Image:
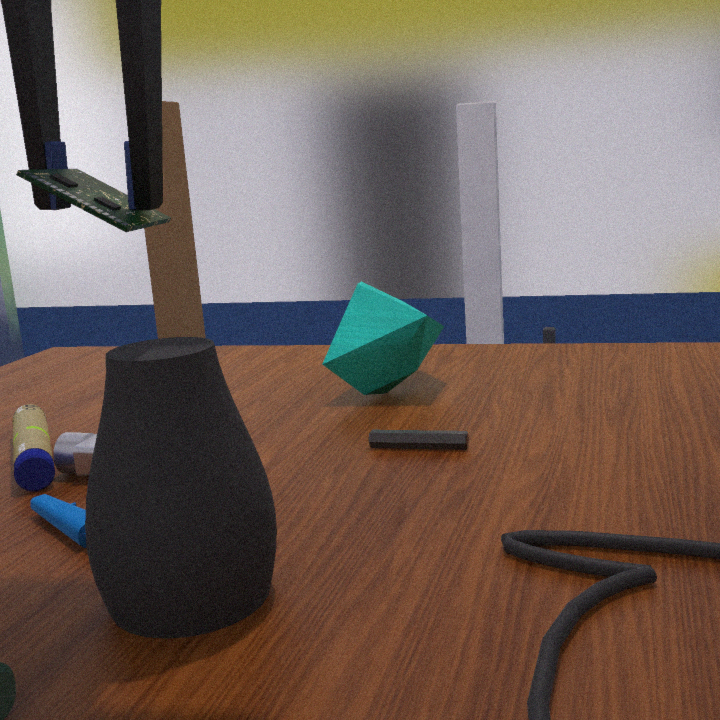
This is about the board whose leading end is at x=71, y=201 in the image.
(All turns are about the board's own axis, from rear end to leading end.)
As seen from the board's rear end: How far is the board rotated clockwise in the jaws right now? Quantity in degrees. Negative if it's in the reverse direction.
-28
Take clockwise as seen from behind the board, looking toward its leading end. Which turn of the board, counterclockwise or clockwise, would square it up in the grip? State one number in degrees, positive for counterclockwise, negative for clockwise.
-28
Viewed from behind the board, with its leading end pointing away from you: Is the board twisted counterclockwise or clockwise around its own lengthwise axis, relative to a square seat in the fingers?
counterclockwise
